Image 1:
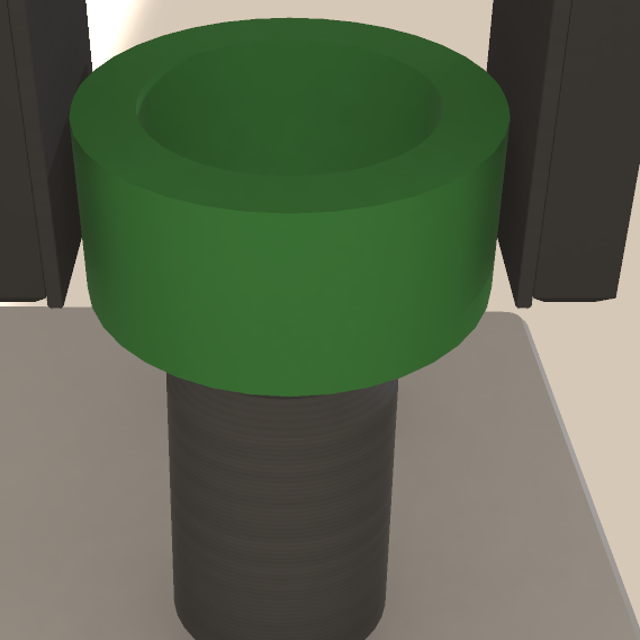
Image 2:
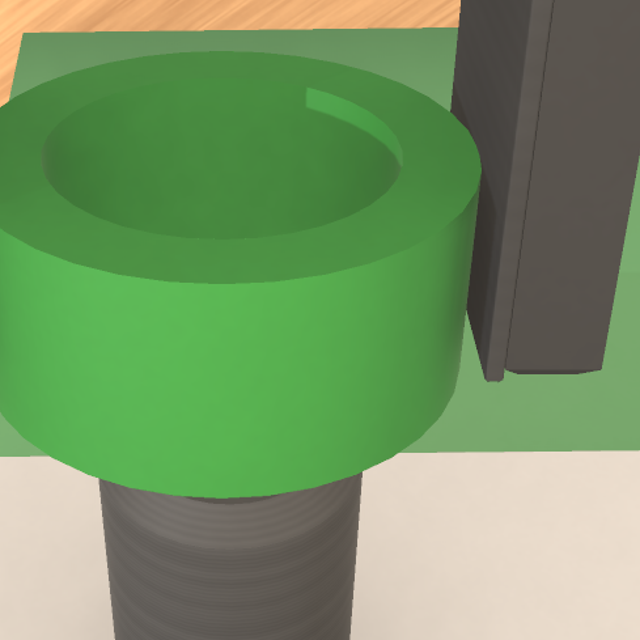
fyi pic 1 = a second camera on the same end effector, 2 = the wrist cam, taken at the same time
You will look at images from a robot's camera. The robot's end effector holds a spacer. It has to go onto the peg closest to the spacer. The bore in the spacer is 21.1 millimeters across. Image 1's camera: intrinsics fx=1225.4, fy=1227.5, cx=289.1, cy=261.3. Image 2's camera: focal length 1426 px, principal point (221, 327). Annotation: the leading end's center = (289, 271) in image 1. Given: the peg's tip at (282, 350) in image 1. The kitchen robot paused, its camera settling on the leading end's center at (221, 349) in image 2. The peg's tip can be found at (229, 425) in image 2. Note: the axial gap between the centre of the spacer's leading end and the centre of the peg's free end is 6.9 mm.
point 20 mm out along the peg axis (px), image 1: (285, 103)
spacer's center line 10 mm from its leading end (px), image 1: (289, 153)
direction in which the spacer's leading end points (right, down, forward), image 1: [0.00, 0.84, 0.55]
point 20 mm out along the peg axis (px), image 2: (226, 180)
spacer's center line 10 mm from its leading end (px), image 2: (221, 211)
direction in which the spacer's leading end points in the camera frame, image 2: [0.00, 0.84, 0.55]
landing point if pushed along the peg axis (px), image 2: (223, 425)
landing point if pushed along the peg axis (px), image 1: (288, 351)
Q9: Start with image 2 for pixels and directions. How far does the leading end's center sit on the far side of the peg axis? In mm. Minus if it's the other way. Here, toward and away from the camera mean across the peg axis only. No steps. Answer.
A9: 0.0
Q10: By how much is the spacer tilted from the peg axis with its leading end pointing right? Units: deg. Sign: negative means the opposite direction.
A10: -0.8
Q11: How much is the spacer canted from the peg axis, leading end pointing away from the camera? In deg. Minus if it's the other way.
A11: -7.8
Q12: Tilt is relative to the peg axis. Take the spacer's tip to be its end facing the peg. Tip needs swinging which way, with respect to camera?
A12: Away from the camera.
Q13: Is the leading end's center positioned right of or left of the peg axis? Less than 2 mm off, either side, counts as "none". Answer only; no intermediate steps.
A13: none
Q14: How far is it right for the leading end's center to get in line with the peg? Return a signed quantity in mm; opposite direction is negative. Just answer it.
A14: 0.4
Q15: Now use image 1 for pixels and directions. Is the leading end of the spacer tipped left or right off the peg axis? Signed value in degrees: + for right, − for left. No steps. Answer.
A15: 0.7
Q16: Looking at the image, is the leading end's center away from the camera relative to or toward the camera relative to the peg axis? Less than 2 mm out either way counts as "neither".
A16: neither
